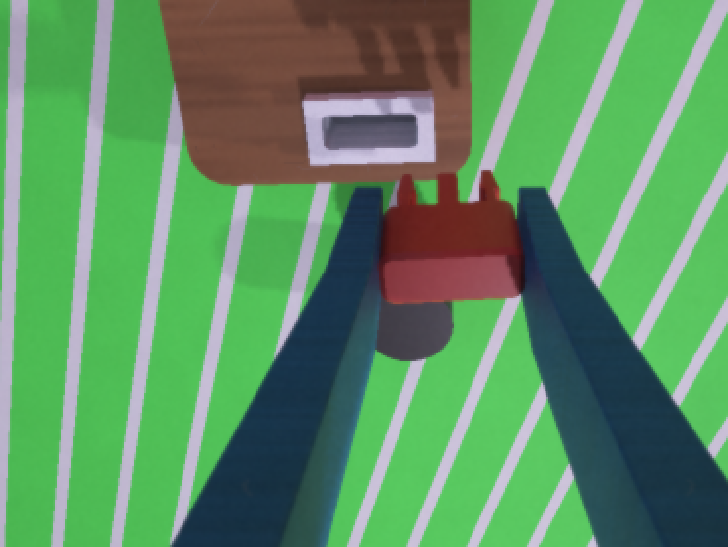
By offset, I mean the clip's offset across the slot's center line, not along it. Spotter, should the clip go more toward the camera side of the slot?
Yes
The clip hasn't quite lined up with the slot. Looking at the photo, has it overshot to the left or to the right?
It has overshot to the right.
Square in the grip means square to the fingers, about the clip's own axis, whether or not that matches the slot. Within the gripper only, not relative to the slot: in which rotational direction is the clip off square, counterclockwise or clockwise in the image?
Counterclockwise
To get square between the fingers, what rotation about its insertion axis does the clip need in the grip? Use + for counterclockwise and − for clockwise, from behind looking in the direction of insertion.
-3°
